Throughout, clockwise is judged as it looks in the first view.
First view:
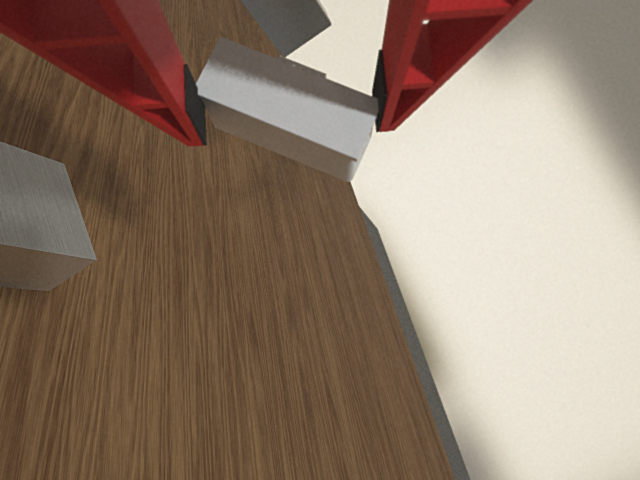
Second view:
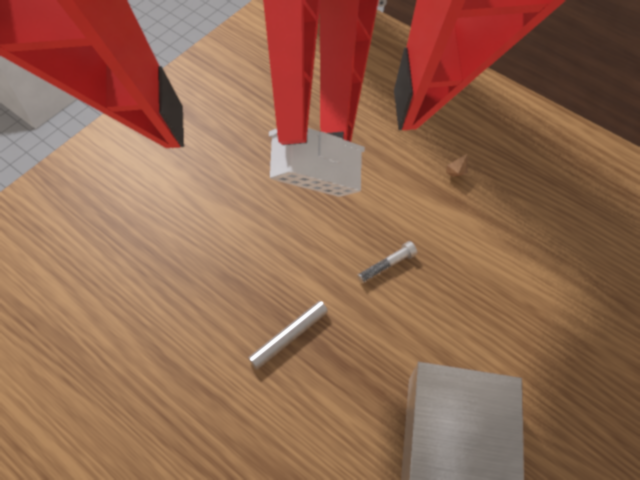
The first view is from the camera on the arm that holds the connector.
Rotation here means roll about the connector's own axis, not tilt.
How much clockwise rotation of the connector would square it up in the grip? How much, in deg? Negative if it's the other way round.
-28
